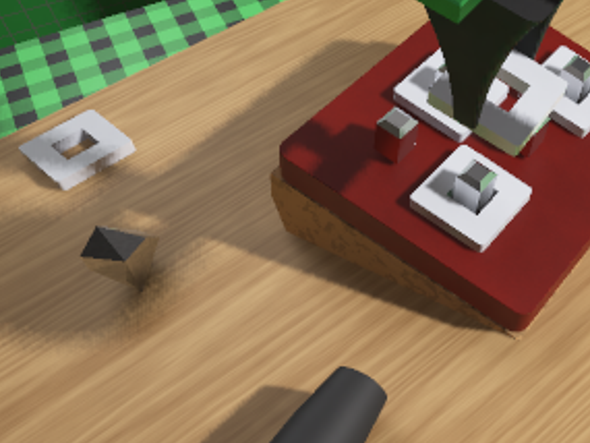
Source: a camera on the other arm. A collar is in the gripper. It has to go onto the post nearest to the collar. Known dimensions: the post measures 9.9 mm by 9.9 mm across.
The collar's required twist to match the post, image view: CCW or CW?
CW

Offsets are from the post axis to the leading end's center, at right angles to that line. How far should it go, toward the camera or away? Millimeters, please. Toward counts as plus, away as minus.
-4 mm

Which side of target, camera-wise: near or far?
Near.
